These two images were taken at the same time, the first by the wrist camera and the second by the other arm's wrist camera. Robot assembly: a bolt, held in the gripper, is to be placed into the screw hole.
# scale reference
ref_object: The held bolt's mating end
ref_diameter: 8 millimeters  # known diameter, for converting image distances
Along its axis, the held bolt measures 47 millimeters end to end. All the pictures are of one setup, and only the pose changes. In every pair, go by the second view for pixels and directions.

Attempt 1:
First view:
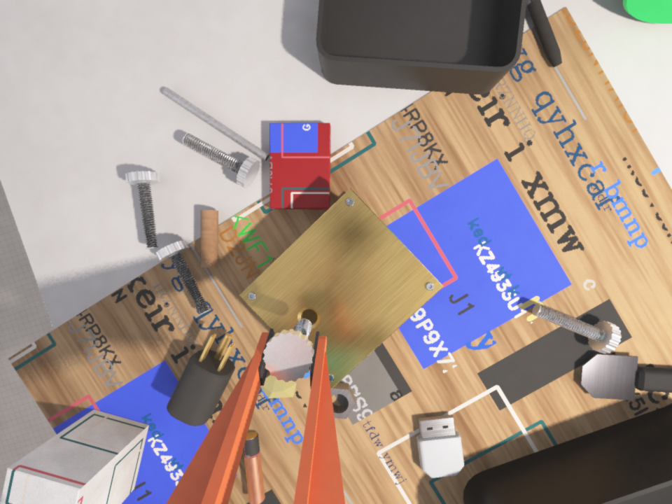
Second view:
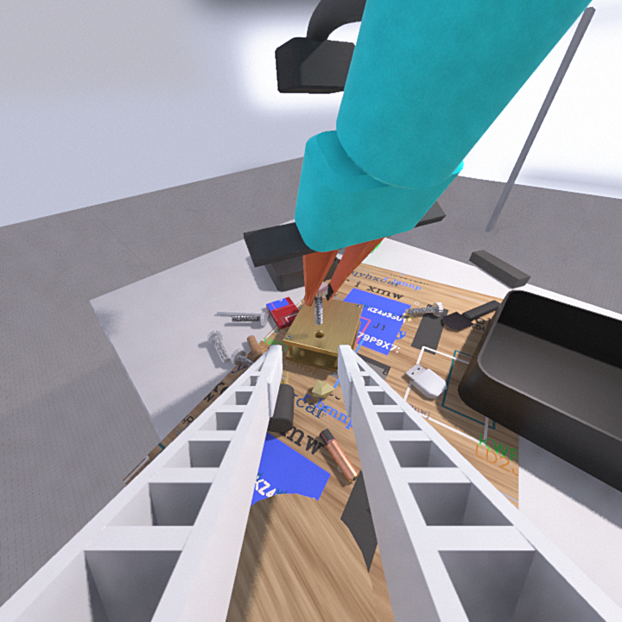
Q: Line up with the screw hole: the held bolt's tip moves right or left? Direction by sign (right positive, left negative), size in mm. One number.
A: 0

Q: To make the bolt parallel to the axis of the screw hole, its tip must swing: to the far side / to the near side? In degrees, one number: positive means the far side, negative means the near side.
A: 0.0

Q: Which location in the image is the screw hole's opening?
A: [319, 334]

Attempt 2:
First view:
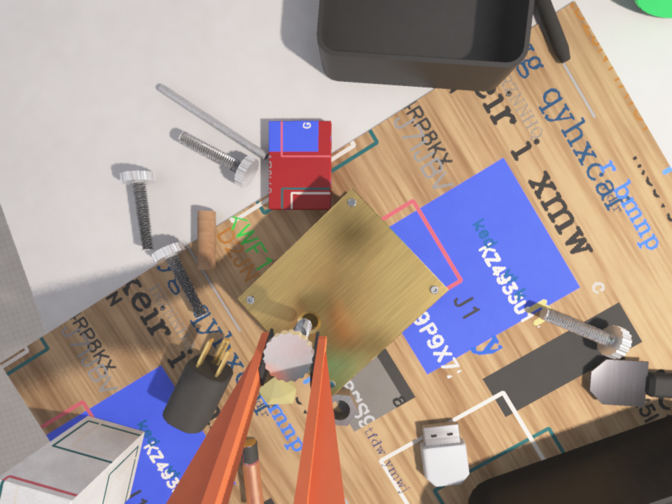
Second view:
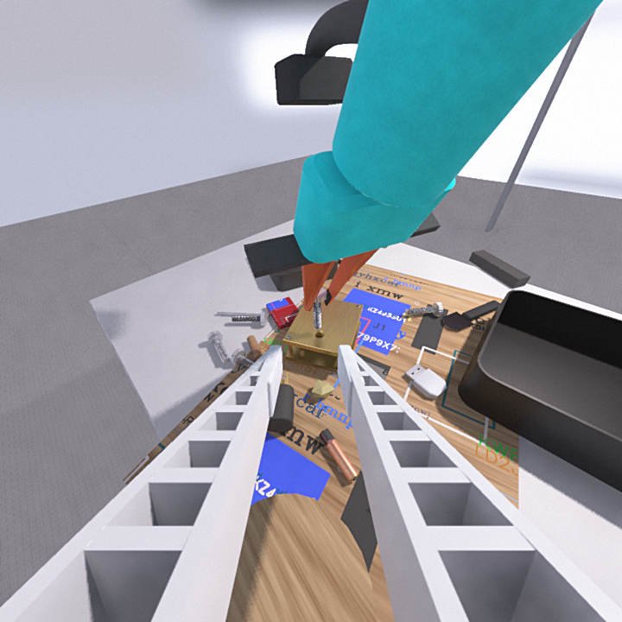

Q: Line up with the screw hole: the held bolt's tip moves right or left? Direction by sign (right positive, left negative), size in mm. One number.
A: 1

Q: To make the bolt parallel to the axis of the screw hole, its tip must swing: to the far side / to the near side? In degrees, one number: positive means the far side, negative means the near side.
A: -0.3

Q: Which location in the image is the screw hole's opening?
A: [319, 334]

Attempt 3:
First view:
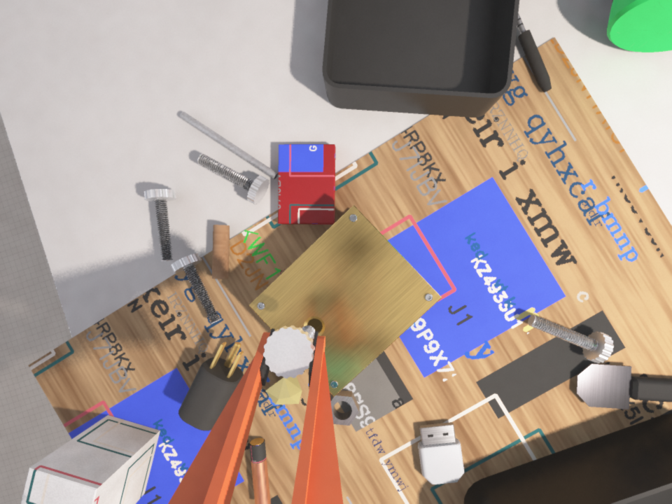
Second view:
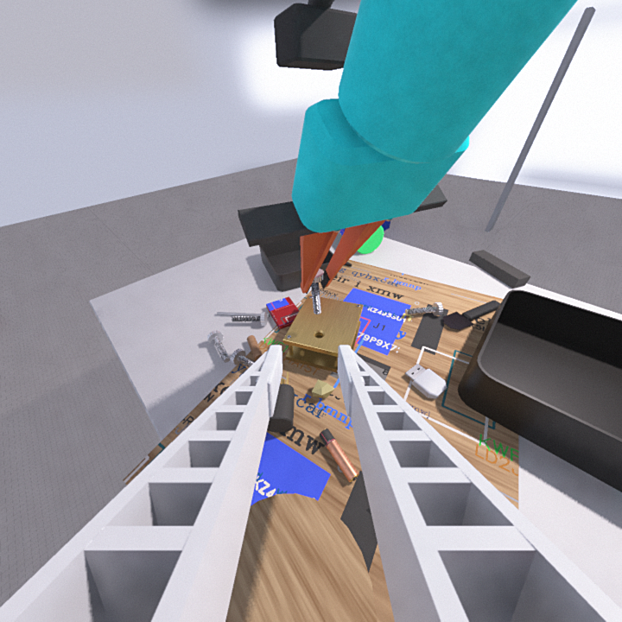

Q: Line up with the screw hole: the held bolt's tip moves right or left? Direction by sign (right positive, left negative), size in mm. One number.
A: 1

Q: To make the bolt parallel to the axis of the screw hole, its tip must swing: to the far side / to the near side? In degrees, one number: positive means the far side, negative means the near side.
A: 3.1

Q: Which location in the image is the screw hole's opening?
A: [319, 334]

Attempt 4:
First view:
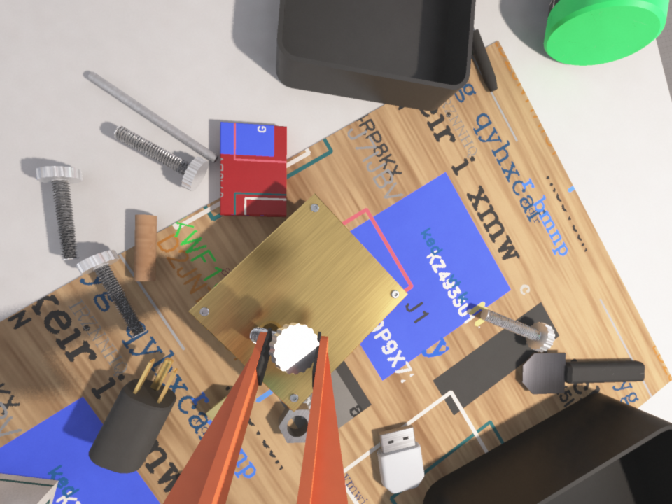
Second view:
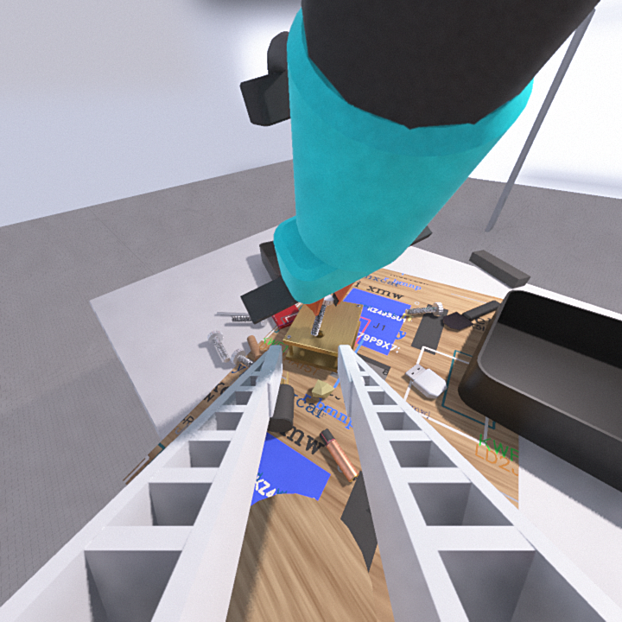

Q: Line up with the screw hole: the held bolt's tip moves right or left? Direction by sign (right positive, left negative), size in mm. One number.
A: 6

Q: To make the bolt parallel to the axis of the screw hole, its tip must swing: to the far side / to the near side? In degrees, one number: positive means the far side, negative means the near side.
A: 13.7

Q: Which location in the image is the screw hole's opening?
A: [319, 334]

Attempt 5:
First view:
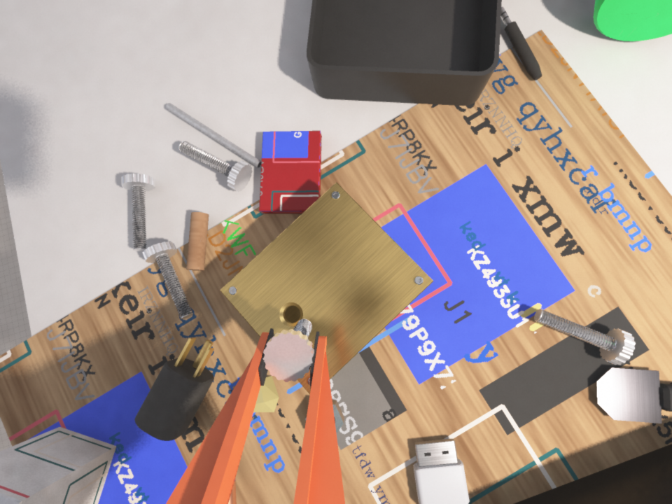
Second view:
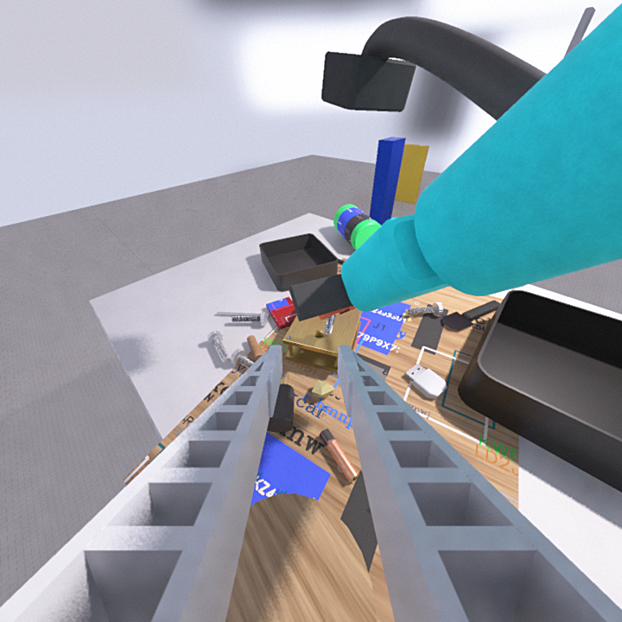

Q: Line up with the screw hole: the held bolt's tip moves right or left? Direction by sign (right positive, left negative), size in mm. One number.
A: -10

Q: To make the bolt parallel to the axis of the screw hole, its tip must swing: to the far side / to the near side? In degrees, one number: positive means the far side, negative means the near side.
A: -8.2

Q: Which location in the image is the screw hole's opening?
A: [319, 334]
